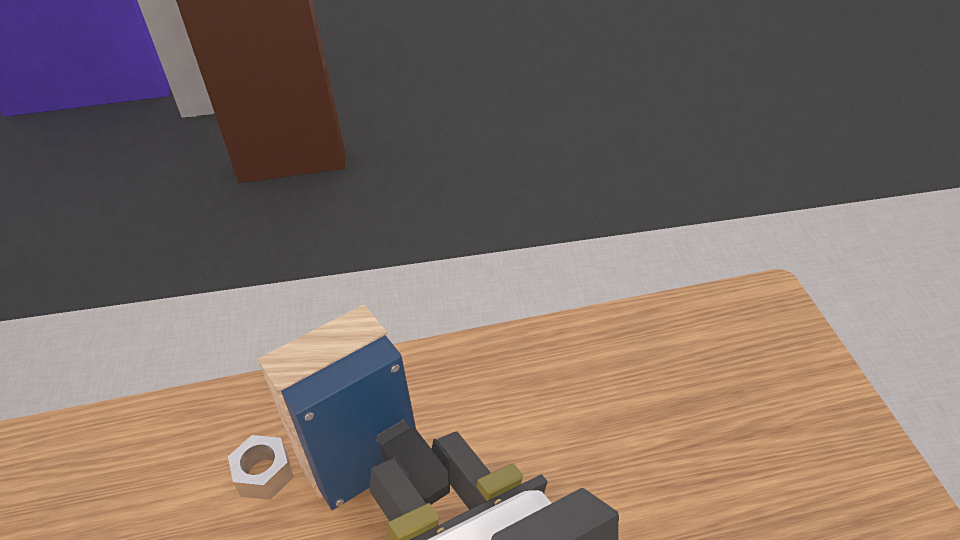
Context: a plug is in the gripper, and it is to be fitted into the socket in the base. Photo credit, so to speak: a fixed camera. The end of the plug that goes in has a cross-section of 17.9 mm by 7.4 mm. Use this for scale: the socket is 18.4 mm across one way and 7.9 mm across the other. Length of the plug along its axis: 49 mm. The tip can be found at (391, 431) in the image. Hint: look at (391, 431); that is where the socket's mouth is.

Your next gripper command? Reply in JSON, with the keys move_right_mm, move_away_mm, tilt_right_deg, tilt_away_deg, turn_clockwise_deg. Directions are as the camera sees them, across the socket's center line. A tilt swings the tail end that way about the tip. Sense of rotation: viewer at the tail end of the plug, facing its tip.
{"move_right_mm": 0.0, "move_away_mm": -0.1, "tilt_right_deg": 0, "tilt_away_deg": 0, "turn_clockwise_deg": 0}
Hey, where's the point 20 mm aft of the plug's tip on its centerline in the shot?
(409, 457)
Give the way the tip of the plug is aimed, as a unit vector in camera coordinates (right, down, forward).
[-0.57, -0.56, 0.61]
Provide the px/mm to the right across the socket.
1.8
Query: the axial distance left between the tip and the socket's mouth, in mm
0.1
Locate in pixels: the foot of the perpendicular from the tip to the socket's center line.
(391, 431)
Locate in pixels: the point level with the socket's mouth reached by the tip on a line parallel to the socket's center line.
(391, 431)
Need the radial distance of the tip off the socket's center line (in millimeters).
0.1
